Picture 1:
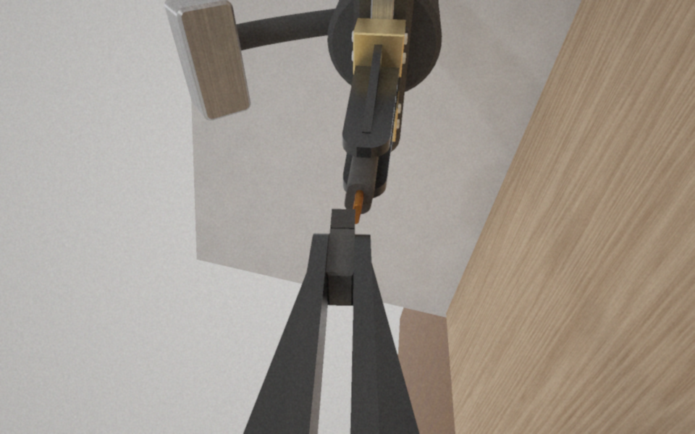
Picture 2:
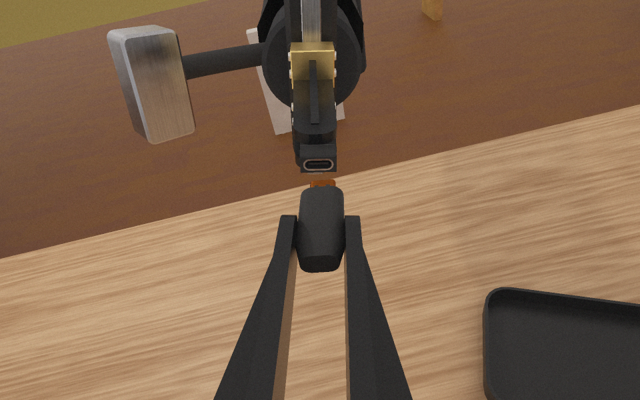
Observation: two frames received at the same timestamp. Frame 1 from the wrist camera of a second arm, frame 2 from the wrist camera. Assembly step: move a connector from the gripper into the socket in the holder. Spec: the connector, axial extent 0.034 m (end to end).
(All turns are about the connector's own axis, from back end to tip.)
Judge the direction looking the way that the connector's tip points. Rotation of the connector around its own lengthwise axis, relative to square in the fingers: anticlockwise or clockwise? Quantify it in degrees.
Anticlockwise, 7°
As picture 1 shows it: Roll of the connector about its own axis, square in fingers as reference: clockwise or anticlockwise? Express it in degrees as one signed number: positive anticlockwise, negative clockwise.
-7
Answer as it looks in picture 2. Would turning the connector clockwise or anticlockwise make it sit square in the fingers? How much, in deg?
Clockwise, 7°
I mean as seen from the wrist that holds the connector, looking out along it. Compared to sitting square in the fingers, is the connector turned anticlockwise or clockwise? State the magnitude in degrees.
Anticlockwise, 7°
